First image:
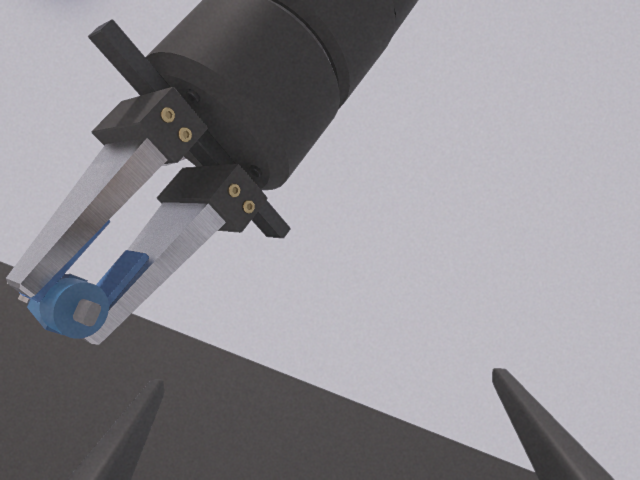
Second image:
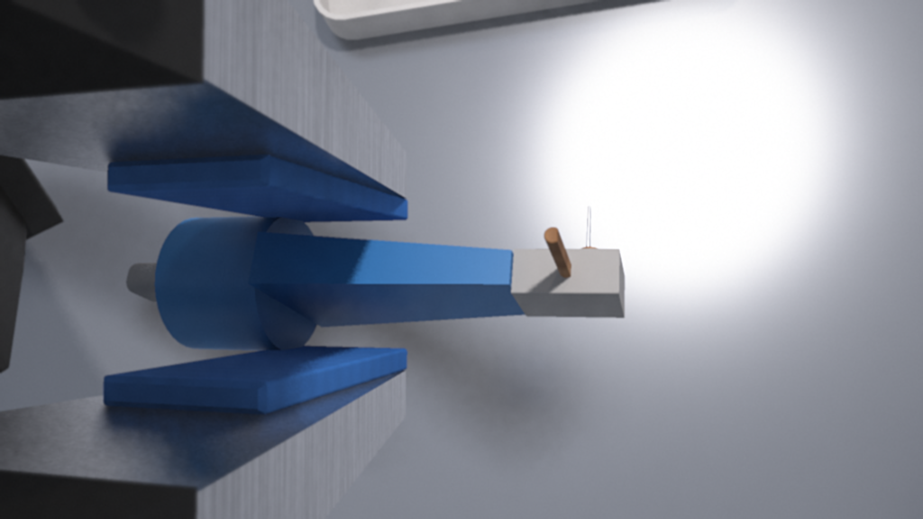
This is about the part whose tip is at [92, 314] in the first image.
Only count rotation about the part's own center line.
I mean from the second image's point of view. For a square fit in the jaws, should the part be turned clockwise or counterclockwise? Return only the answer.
Counterclockwise
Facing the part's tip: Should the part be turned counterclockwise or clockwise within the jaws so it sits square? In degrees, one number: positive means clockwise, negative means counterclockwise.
18
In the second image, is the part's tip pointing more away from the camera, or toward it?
Away
